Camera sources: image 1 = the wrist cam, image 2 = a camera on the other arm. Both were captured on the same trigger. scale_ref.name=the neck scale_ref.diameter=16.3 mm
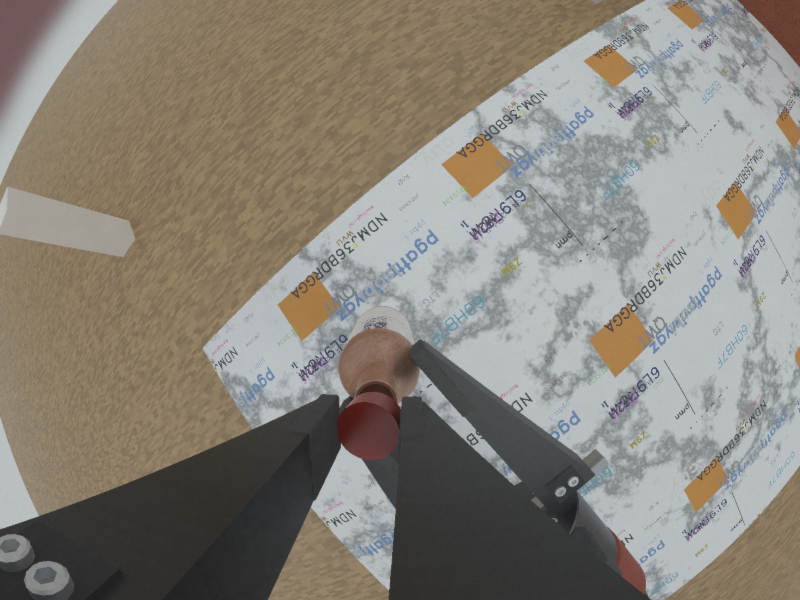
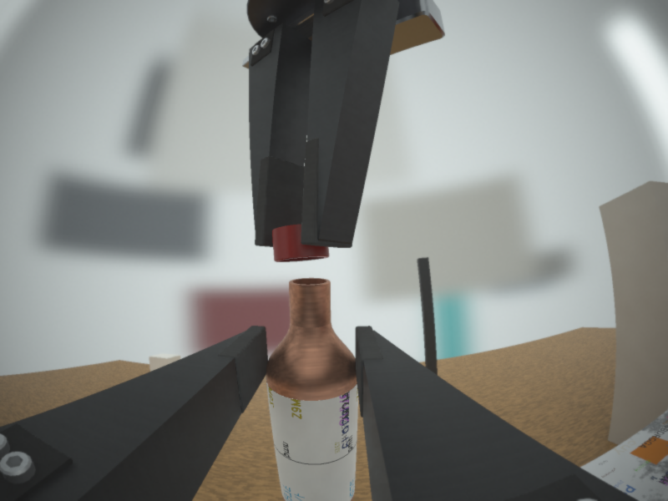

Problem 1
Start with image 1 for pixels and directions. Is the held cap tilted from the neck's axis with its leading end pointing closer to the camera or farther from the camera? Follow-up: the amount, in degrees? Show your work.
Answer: Leading end at (374, 419)
10 mm back along its center line: (368, 430)
If it were straight, that would be at (373, 432)
The difference has a component of 1.4 px closer to the camera
At about 2.62 px/mm, that's 1.4 / 2.62 = 0.5 mm
Its rear end leans asin(0.5 / 10) = 3° that way, so its leading end points farther from the camera
Final answer: Farther, 3 deg

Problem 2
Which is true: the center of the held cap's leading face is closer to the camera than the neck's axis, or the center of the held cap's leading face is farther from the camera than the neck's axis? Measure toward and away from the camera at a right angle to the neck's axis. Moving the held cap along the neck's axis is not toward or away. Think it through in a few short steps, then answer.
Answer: Image 1: leading end at (374, 419), neck at (376, 400)
Image 2: leading end at (301, 259), neck at (309, 281)
Let g be the gap along the axis, d the offset away from image 1's camera, and s the offset to the right in image 1
s ≈ 0.2 mm
In image 1 it looks 6.9 mm out along the axis: 0.39 g + 0.92 d = 6.9
In image 2 it looks 8.3 mm out along the axis: 0.98 g - 0.11 d - 0.14 s = 8.3
Solving: g = 8.9 mm, d = 3.7 mm
Final answer: Farther

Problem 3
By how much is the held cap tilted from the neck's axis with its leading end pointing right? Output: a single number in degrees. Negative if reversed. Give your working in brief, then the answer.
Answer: Leading end at (374, 419)
10 mm back along its center line: (368, 430)
If it were straight, that would be at (373, 432)
The difference has a component of 5.5 px left
At about 3.05 px/mm, that's 5.5 / 3.05 = 1.8 mm
Its rear end leans asin(1.8 / 10) = 10° that way, so its leading end points right
Final answer: 10
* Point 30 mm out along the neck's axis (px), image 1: (372, 438)
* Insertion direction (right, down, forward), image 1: [-0.03, -0.10, 0.99]
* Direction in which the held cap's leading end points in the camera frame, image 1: [0.15, -0.03, 0.99]
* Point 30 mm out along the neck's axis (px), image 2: (308, 203)
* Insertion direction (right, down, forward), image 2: [0.01, 1.00, 0.06]
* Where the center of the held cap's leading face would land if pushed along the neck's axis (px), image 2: (302, 282)
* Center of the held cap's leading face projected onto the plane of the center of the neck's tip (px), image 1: (375, 409)

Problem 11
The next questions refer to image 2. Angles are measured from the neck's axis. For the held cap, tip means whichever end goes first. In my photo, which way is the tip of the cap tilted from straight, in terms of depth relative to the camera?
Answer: Toward the camera

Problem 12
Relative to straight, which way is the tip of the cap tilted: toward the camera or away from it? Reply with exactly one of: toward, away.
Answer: toward

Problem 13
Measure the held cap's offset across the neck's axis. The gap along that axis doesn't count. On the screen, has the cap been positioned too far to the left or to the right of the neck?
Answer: It has been positioned too far to the left.

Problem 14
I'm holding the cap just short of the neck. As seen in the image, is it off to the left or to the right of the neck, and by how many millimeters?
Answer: To the left, 2.8 mm
